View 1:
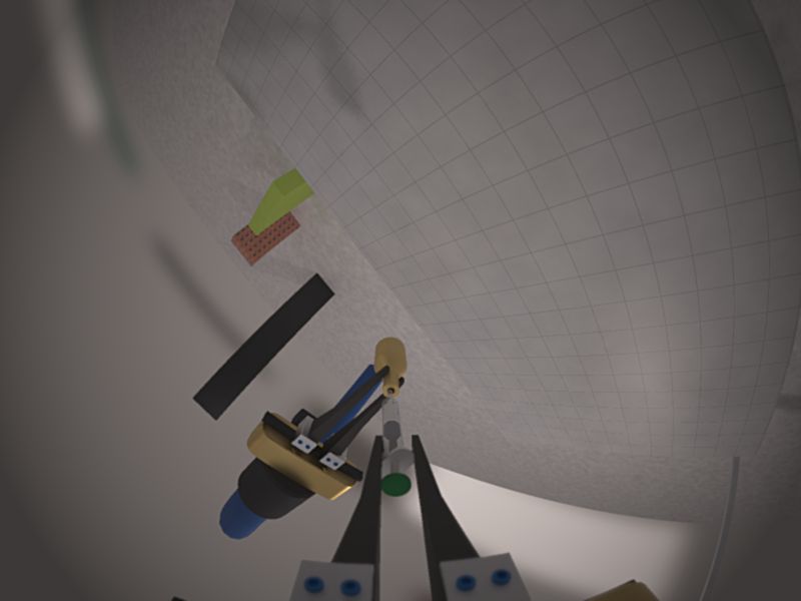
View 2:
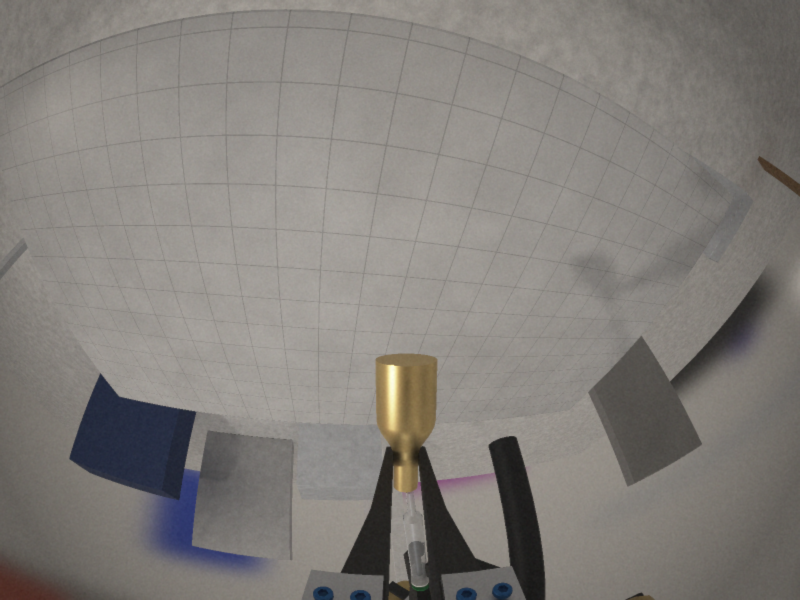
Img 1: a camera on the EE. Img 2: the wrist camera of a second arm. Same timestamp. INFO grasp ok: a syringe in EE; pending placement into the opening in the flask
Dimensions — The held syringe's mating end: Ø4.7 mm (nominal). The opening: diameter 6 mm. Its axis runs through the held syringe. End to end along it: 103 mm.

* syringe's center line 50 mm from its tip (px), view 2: (416, 545)
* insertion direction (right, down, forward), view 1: [-0.04, -0.29, 0.96]
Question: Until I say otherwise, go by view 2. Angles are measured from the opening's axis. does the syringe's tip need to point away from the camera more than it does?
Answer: yes
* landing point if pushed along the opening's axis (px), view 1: (389, 388)
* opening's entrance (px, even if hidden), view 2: (405, 485)
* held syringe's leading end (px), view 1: (389, 392)
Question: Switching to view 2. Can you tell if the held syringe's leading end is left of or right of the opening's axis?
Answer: right
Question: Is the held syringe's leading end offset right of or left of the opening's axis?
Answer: right
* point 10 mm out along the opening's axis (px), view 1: (391, 398)
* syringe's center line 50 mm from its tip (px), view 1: (391, 426)
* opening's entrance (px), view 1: (391, 390)
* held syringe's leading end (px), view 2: (409, 491)
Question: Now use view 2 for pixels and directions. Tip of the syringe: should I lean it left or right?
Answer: Right.
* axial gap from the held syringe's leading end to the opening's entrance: 4.5 mm
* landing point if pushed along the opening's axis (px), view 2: (409, 484)
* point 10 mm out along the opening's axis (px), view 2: (405, 500)
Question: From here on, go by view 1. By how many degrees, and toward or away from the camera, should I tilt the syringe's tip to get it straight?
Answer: 9.7 degrees, toward the camera.
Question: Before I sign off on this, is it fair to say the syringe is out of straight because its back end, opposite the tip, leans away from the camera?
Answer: No
